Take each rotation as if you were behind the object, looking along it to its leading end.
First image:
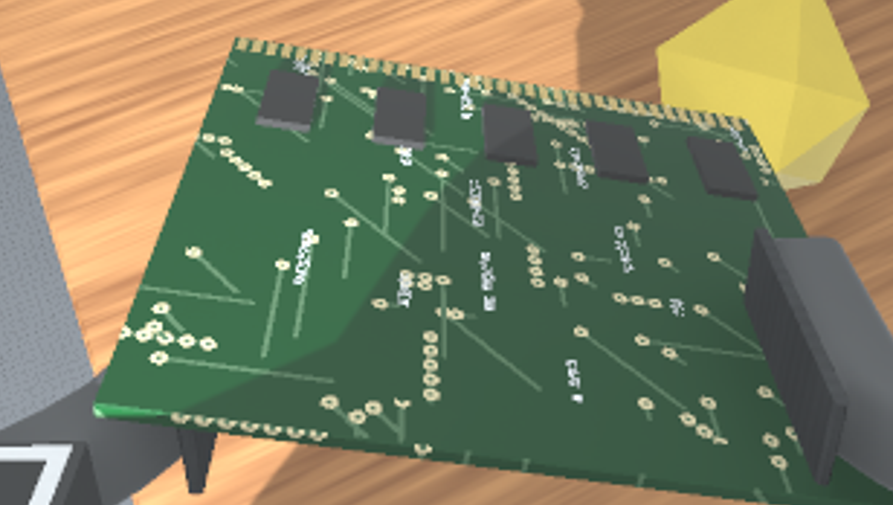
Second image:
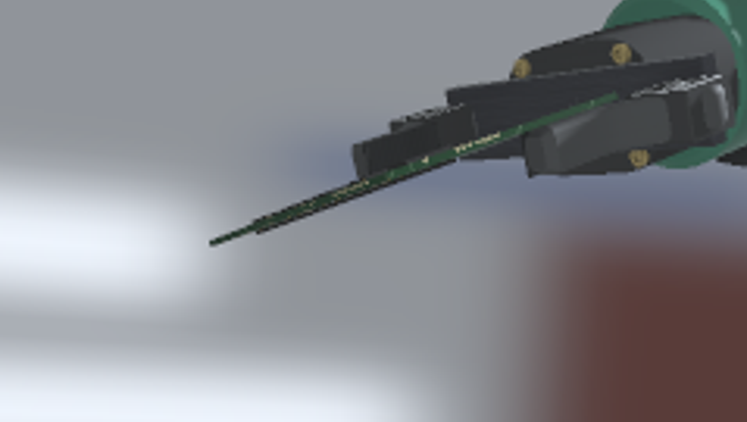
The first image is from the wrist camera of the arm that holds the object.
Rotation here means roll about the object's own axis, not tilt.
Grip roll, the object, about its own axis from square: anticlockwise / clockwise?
Clockwise
